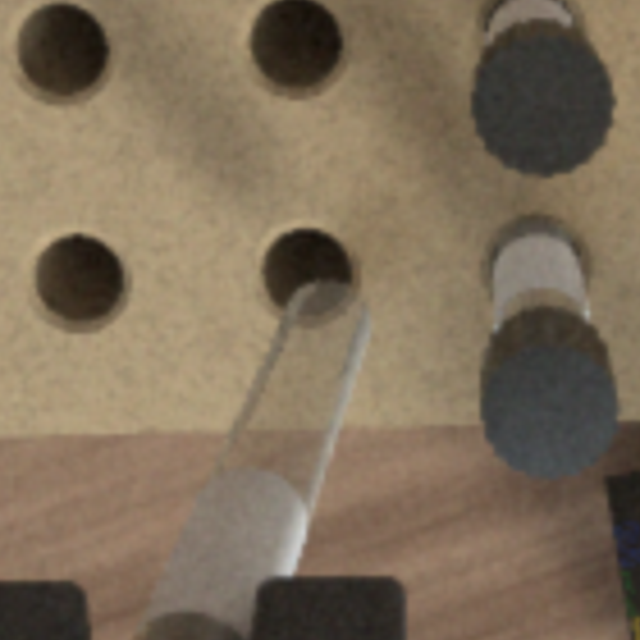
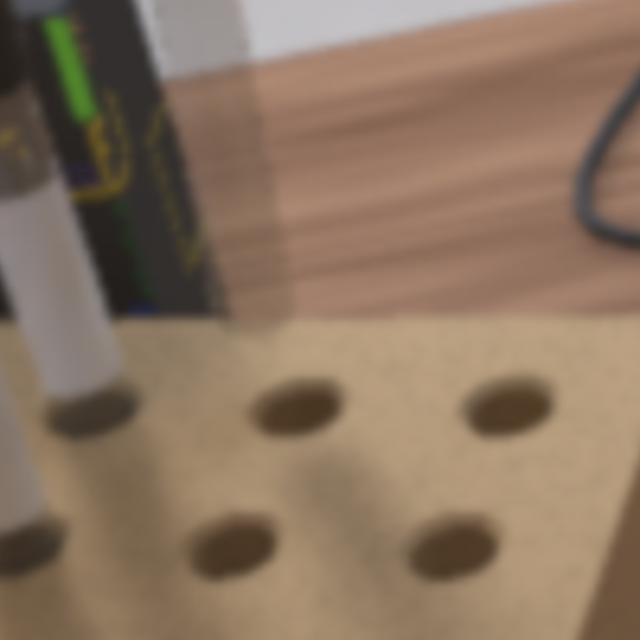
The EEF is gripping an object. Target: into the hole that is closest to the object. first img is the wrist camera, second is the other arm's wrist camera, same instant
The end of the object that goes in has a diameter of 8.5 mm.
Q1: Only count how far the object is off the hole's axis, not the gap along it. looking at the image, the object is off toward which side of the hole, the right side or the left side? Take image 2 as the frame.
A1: the left side
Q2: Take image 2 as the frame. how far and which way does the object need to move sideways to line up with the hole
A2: 1.5 mm right
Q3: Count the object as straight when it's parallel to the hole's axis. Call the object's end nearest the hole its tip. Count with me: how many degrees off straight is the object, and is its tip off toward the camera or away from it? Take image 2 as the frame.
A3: 3 degrees, toward the camera.
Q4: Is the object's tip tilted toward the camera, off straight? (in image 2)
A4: Yes.
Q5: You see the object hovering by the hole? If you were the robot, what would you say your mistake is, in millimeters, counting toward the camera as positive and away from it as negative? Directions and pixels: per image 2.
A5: -3.6 mm
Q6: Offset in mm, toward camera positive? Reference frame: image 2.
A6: -3.6 mm
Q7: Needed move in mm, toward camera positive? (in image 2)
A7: 3.6 mm
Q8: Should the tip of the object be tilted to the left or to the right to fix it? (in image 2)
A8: The tip should be tilted to the right.
